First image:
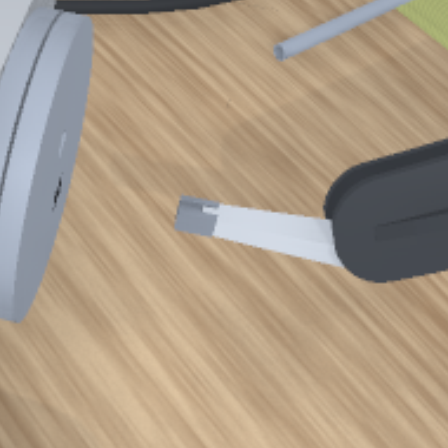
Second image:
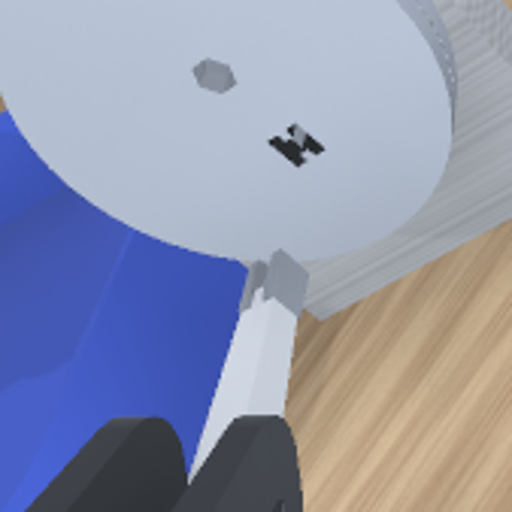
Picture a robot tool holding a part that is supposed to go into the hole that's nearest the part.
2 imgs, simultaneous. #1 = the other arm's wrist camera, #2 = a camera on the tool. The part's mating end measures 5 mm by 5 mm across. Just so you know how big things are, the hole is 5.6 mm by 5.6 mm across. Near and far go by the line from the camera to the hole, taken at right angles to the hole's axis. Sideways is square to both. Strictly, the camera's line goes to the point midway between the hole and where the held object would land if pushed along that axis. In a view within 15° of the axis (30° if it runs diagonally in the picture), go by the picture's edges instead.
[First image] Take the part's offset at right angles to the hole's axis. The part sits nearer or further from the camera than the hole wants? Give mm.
Further, 2 mm.
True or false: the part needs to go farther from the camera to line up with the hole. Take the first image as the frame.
False
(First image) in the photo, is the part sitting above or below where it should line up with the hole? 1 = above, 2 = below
1
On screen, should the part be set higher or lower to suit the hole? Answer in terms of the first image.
lower
